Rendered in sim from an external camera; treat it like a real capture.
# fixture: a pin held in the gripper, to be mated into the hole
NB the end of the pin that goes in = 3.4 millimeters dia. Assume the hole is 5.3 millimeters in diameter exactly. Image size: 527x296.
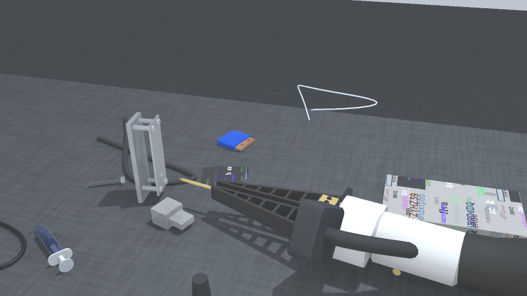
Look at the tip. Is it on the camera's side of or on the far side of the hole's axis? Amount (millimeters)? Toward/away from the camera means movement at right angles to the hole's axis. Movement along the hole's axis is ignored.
Unclear from this view: somewhere between 14.0 mm to the camera's side and 0.0 mm. A closer look or another angle would help.
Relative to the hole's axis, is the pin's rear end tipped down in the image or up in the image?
Down
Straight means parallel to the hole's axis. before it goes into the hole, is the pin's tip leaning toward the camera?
no
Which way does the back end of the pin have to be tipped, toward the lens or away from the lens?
Away from the lens
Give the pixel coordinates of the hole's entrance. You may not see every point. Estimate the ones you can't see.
(161, 173)
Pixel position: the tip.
(179, 178)
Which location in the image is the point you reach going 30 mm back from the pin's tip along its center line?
(203, 185)
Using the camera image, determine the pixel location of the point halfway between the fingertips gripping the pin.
(214, 188)
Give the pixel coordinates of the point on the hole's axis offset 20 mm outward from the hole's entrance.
(178, 175)
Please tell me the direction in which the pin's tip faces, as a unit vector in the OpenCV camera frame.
[-0.89, -0.22, 0.39]
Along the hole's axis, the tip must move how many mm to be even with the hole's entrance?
22.8 mm
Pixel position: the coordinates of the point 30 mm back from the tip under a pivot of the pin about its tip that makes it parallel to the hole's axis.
(206, 181)
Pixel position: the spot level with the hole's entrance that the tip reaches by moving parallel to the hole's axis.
(159, 176)
